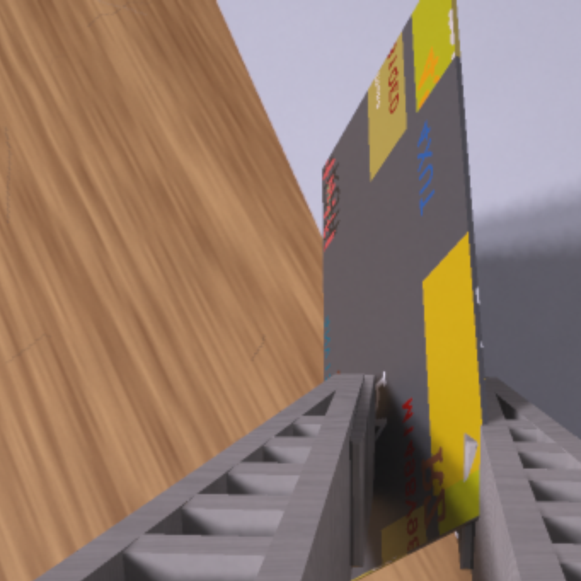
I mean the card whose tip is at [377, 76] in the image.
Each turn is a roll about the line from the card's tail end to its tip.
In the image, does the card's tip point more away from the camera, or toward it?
away

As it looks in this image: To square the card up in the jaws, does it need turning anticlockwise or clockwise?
anticlockwise
